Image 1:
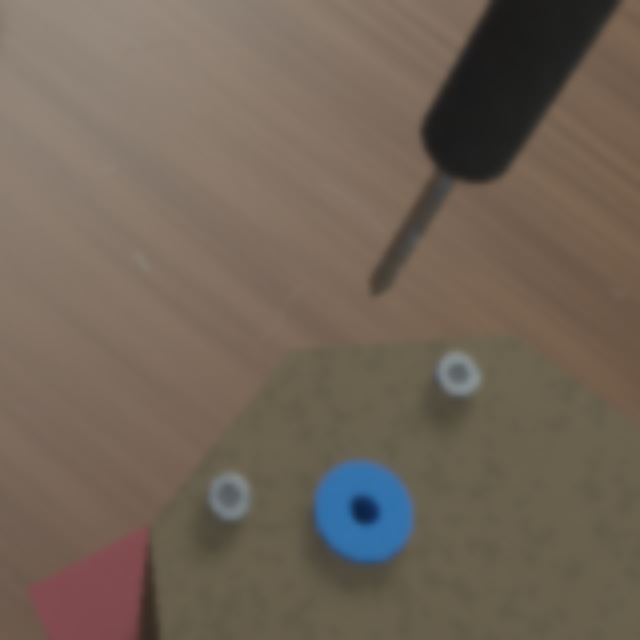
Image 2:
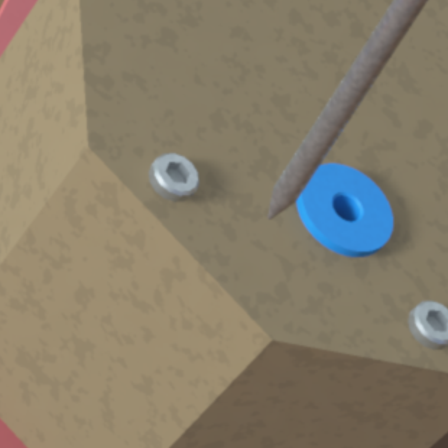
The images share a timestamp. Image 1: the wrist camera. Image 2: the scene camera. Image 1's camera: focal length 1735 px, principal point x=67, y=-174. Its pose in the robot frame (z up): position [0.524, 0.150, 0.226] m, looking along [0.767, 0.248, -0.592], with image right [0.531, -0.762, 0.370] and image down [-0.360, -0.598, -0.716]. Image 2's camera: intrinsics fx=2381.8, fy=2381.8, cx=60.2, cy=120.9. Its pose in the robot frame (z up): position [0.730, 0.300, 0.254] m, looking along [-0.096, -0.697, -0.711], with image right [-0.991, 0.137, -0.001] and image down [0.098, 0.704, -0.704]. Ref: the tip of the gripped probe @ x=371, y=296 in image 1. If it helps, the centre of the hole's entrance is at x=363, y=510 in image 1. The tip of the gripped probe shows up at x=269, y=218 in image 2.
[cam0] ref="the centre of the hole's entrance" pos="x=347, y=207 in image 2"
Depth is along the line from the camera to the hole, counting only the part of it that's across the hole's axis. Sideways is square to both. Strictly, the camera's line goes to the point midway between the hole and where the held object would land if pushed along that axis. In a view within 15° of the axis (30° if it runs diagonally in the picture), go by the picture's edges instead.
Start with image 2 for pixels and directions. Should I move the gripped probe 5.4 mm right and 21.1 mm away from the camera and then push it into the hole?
No. Tilt the gripped probe's rear end 6° right, pivoting on its tip. Then make that move, and push it straight in.
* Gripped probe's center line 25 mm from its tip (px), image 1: x=427, y=205
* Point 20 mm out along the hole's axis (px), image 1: x=387, y=452
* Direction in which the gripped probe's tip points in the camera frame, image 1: [-0.11, 0.61, 0.78]
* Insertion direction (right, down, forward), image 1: [0.00, 0.63, 0.78]
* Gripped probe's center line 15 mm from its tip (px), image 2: x=329, y=125
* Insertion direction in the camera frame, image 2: [-0.39, 0.55, 0.74]
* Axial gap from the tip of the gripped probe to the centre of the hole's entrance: 12.2 mm
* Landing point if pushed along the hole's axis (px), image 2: x=216, y=277
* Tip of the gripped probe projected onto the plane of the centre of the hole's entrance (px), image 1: x=358, y=335
